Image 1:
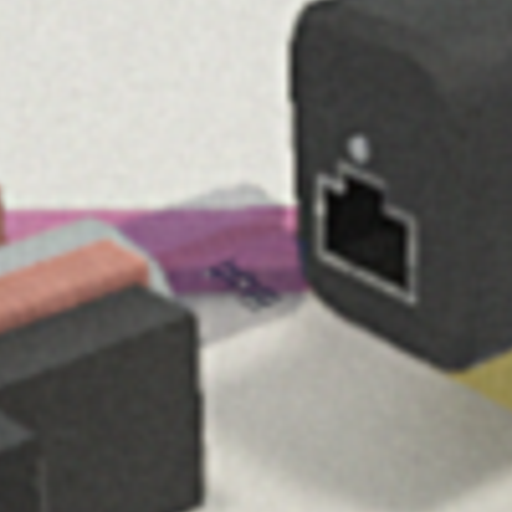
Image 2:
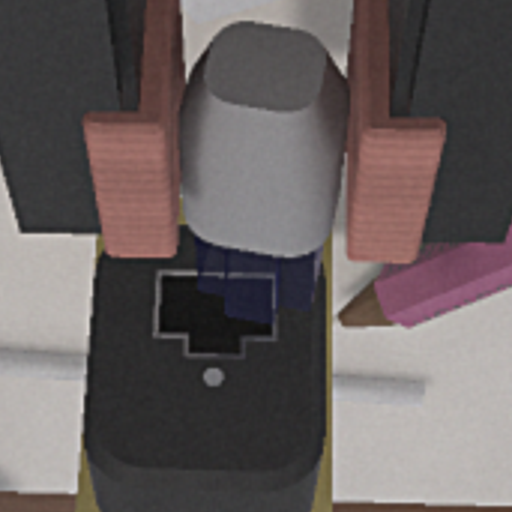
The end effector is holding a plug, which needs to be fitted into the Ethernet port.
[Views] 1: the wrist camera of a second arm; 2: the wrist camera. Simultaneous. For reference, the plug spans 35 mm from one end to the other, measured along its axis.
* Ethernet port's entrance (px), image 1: (365, 238)
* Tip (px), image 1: (265, 245)
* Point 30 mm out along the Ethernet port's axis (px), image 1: (80, 349)
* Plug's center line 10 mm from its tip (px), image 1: (173, 280)
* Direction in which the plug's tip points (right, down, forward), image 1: [0.76, -0.23, 0.61]
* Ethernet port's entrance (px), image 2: (216, 305)
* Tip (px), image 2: (260, 274)
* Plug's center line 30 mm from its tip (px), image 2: (264, 102)
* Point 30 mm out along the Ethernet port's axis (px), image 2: (217, 145)
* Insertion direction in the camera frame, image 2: [-0.01, 0.40, 0.92]
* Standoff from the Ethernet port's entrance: 7.6 mm
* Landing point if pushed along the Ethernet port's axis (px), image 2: (258, 309)
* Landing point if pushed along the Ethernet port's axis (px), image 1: (333, 220)

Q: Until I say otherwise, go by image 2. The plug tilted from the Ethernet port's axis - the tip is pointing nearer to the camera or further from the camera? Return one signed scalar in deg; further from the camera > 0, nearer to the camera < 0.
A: 1

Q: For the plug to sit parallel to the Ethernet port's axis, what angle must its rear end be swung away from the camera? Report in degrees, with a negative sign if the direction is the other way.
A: 1

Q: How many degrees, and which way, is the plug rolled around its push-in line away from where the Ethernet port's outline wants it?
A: 10° clockwise.

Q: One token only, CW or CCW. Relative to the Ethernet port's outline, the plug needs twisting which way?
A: CCW

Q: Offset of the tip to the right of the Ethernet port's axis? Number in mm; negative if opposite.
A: 4.5

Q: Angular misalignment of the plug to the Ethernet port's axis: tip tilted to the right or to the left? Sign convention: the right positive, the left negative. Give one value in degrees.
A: 1

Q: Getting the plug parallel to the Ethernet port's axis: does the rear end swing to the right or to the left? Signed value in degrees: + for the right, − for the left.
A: 1
